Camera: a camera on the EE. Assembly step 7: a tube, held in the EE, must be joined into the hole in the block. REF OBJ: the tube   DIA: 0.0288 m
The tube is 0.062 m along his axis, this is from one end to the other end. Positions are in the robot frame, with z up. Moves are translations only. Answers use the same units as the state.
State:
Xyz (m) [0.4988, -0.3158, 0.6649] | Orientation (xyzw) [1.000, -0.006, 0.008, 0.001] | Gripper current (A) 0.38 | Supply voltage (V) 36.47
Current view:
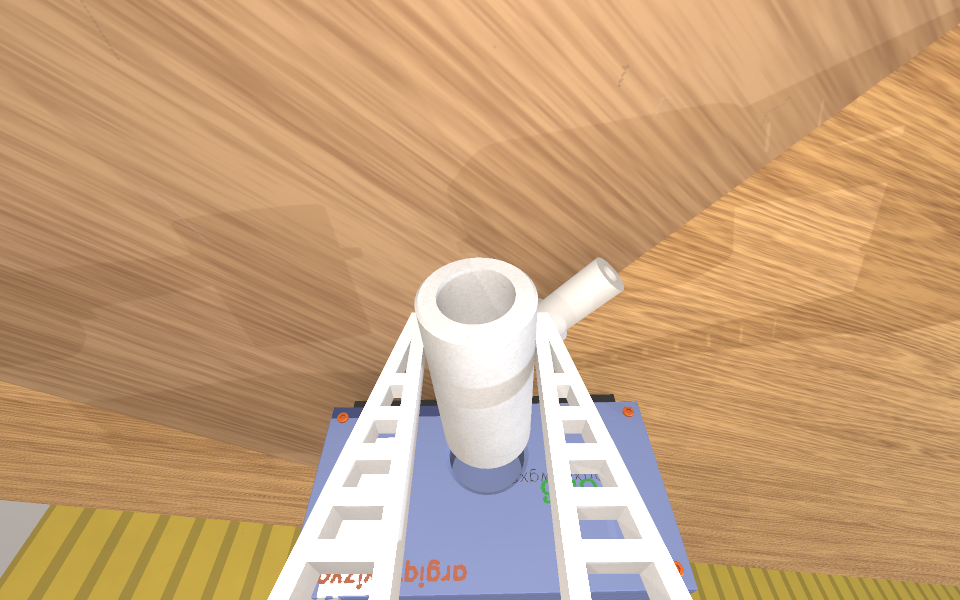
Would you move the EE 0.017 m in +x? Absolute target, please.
[0.5158, -0.3158, 0.6649]
